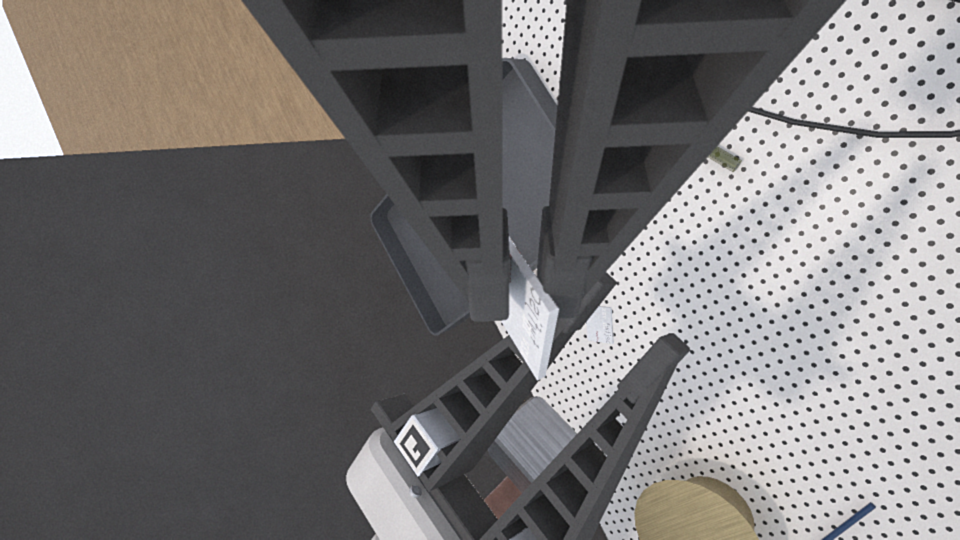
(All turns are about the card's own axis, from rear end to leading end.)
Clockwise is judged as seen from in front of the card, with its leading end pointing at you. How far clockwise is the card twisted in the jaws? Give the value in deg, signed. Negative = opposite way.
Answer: 26
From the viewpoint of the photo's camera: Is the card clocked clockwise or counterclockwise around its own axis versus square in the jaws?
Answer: counterclockwise
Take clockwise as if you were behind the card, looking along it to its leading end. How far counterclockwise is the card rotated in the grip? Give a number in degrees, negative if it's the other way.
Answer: 26
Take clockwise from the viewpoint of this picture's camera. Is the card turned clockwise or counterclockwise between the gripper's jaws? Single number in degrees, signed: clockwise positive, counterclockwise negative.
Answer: -26
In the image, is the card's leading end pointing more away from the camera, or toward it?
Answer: away
